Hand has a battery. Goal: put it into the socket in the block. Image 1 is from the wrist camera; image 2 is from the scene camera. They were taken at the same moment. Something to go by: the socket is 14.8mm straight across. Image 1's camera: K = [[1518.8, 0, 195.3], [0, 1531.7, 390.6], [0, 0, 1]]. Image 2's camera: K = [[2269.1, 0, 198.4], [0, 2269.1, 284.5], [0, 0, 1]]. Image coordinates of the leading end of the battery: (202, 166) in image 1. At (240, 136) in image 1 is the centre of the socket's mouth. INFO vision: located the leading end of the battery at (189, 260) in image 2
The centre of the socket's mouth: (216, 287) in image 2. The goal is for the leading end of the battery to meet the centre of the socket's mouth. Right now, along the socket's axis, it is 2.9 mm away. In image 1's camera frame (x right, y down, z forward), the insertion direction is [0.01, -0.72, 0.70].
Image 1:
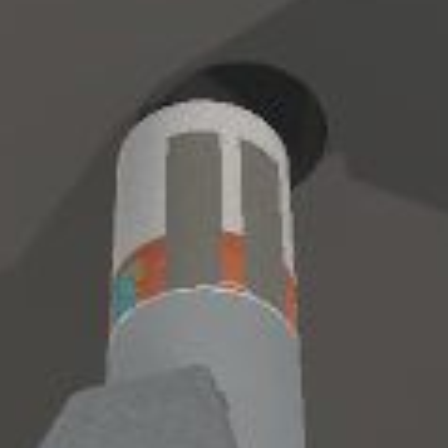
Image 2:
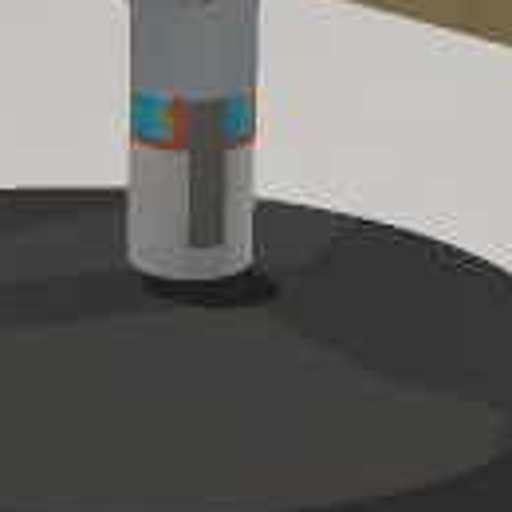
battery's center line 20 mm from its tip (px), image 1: (203, 341)
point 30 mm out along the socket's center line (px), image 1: (245, 392)
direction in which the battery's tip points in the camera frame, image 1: [0.00, -0.75, 0.66]
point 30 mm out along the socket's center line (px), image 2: (227, 33)
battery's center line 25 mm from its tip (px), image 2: (193, 50)
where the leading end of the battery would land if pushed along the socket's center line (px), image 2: (188, 284)
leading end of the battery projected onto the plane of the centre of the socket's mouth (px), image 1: (202, 145)

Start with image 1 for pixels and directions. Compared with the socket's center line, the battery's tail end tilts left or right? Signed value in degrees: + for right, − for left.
0

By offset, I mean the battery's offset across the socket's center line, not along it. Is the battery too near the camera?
No

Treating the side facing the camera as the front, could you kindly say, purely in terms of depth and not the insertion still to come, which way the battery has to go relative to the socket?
Toward the front
